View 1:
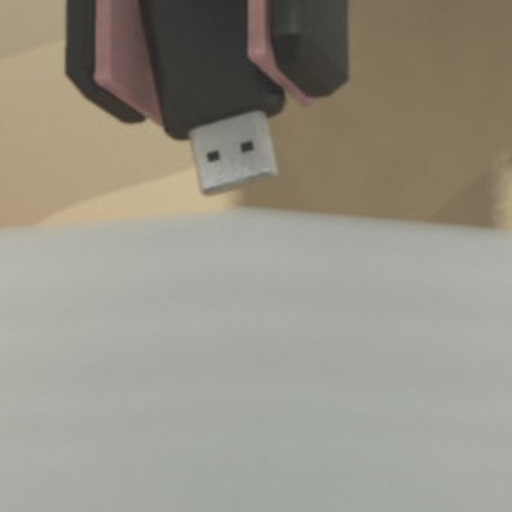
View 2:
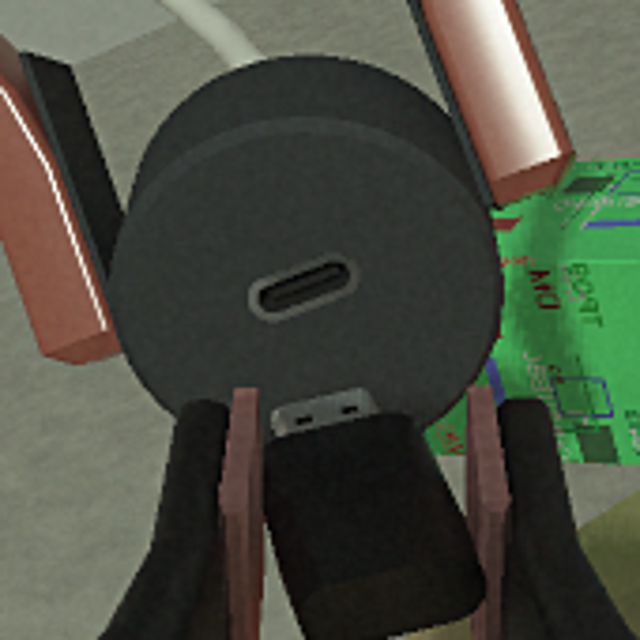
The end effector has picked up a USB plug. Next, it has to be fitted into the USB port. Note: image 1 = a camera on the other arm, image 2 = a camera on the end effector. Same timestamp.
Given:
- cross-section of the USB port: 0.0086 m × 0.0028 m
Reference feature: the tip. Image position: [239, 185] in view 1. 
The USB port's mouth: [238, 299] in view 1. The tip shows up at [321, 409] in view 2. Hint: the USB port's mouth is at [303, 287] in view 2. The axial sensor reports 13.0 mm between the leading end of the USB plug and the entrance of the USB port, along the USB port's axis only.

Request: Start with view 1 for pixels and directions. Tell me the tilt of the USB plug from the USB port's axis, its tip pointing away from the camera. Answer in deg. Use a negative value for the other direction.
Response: 0
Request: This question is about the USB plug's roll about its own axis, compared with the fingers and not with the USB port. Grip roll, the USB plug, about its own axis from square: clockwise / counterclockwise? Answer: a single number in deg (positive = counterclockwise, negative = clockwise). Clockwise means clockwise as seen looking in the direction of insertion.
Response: +8
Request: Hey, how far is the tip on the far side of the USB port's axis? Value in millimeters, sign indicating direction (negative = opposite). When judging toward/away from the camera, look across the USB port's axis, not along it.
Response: +4.4
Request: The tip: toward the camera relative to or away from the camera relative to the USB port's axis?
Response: away
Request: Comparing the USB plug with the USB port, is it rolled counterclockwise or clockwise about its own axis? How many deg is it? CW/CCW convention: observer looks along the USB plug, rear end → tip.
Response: clockwise, 15°
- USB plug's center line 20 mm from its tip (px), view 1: [201, 5]
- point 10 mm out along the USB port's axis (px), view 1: [238, 201]
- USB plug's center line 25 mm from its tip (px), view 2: [387, 587]
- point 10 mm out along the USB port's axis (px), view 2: [301, 346]
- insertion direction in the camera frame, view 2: [0.00, -0.44, 0.90]
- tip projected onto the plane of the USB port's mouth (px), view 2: [323, 328]
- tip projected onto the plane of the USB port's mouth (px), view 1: [239, 309]
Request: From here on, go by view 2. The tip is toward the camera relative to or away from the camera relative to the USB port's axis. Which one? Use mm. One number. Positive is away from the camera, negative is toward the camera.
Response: +4.0
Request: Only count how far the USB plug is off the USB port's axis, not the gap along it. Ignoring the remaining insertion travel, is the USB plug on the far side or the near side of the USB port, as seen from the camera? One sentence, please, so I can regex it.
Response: It is on the far side.
